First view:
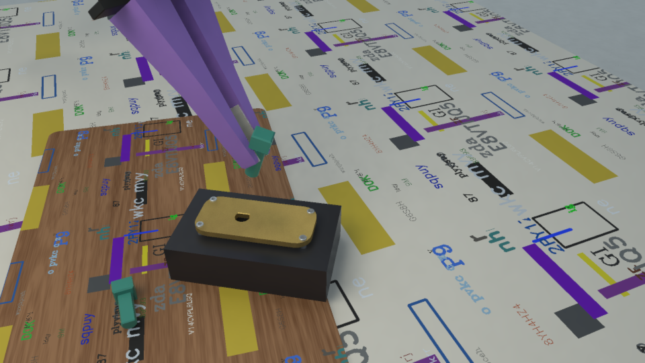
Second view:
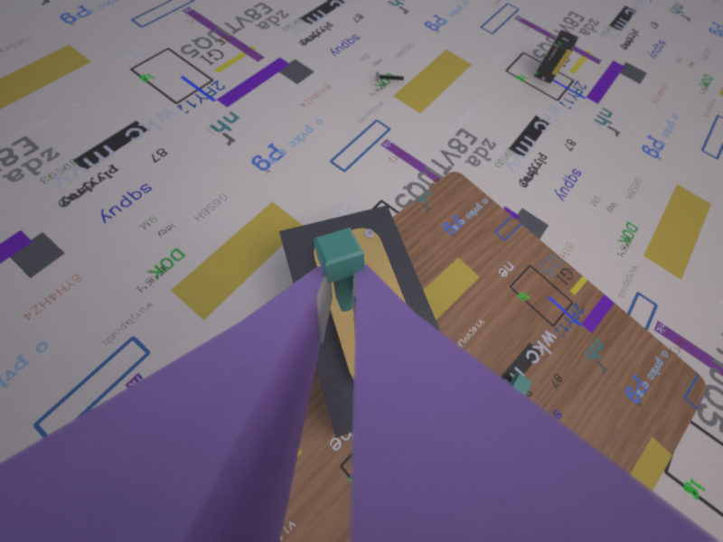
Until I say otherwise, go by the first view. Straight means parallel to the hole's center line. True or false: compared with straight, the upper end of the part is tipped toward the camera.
True
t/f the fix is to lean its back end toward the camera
false
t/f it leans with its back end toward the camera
true
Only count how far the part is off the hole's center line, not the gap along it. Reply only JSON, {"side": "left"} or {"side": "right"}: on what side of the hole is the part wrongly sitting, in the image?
{"side": "right"}
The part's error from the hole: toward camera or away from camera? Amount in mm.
Away from camera, 12.3 mm.
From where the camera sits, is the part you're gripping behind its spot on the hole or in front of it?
Behind
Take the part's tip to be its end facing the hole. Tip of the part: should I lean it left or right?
Right.
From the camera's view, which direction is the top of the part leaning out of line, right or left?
Right
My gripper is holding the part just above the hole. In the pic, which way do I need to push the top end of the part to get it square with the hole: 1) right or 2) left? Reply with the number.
2
